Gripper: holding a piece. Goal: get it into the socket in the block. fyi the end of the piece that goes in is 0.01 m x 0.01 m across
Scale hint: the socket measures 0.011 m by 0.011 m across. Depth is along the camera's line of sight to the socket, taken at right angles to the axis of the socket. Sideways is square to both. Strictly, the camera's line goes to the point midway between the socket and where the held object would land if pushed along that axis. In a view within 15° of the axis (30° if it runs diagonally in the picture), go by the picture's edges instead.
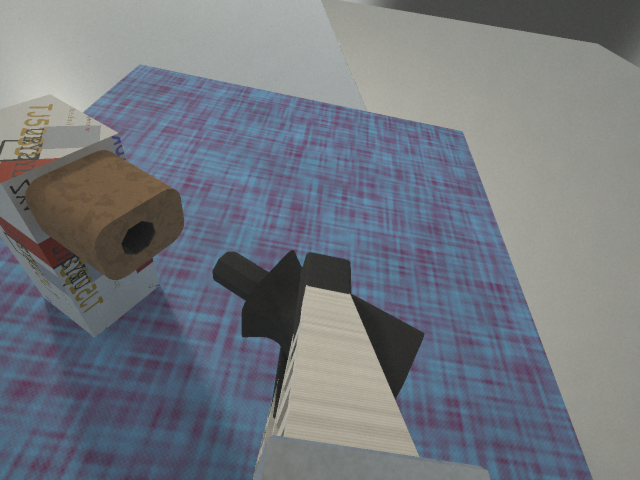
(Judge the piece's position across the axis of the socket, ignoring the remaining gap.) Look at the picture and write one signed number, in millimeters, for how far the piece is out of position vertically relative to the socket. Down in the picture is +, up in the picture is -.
-7 mm
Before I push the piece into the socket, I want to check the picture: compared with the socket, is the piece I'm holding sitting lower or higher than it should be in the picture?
higher
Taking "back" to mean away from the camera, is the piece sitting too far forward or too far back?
too far back
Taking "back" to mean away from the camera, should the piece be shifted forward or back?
forward
